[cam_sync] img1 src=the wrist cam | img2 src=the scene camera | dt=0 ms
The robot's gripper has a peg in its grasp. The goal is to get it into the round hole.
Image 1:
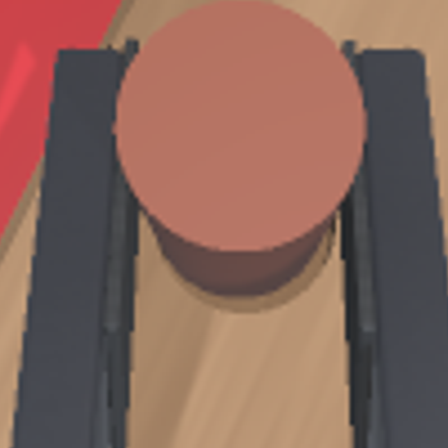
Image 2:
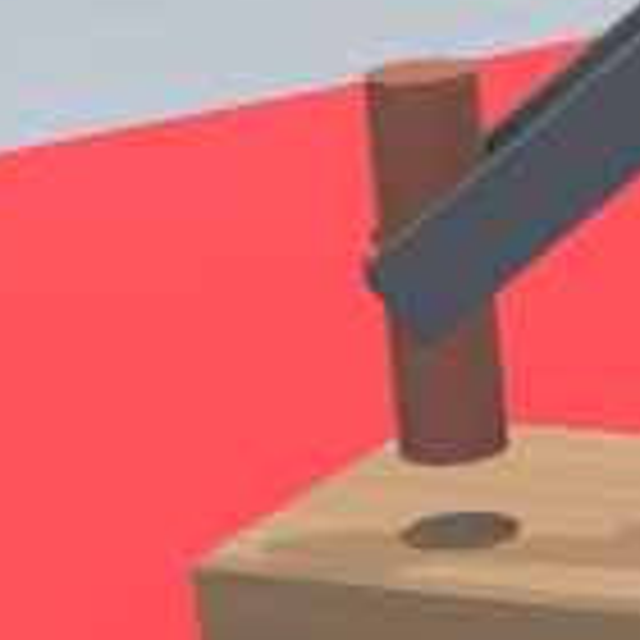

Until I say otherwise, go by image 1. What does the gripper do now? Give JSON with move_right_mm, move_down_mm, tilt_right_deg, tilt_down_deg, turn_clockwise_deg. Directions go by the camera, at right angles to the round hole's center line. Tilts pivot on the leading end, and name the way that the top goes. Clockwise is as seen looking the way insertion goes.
{"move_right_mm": 0.6, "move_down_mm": -0.1, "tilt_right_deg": 0, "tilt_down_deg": 0, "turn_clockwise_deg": 0}
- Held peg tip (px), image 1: [239, 207]
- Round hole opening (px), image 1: [245, 219]
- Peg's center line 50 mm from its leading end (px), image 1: [240, 125]
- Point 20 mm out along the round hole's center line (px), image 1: [246, 196]
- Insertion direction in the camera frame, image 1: [0.01, 0.33, 0.94]
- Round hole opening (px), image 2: [460, 531]
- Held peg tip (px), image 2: [453, 448]
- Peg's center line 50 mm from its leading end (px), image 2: [420, 79]
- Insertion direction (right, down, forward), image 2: [0.08, 0.93, 0.37]
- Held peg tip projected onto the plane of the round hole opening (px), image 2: [461, 532]
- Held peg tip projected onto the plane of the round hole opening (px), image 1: [239, 220]
